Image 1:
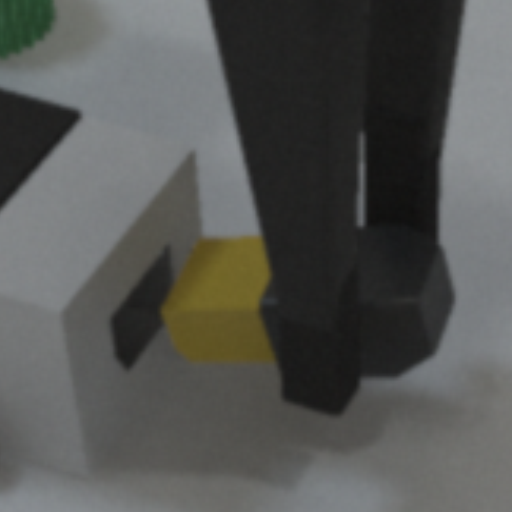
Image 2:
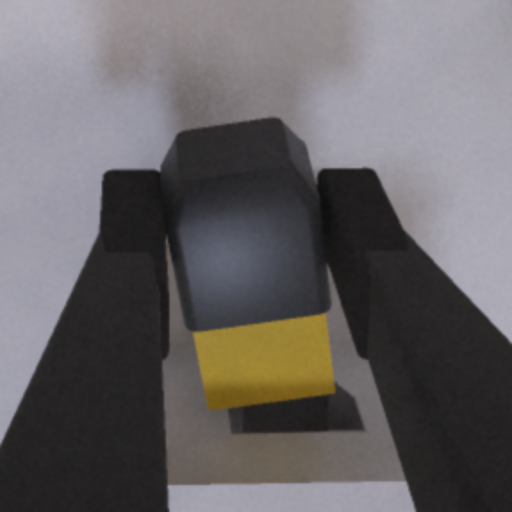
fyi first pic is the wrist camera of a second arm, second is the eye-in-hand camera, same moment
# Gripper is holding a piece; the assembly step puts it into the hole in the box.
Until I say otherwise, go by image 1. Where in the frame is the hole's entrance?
[144, 313]
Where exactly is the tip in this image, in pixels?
[190, 306]
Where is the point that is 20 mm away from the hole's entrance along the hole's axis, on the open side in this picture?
[255, 346]
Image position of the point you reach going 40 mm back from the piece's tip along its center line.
[424, 300]
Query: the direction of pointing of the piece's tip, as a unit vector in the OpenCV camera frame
[-0.95, -0.03, 0.32]
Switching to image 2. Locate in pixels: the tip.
[266, 369]
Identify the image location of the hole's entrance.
[292, 404]
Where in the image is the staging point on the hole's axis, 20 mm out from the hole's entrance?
[295, 286]
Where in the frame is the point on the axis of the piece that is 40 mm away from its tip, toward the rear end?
[233, 161]
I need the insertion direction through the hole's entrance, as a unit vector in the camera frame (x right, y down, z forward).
[0.00, 0.97, 0.24]
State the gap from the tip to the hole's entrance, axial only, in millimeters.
6.4 mm
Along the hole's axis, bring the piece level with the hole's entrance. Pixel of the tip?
[265, 406]
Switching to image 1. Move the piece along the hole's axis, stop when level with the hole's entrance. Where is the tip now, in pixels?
[156, 295]
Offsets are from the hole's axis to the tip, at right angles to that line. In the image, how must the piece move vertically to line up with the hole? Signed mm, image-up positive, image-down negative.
-3.3 mm
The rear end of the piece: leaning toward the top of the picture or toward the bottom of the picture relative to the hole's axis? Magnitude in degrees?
Up, 16°
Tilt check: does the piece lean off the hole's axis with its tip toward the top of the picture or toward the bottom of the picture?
Down
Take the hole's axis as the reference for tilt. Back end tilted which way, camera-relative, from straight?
Toward the camera.
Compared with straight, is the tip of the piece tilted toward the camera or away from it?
The tip is tilted 4° away from the camera.
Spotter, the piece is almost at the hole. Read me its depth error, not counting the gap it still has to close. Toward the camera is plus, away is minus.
-2.6 mm
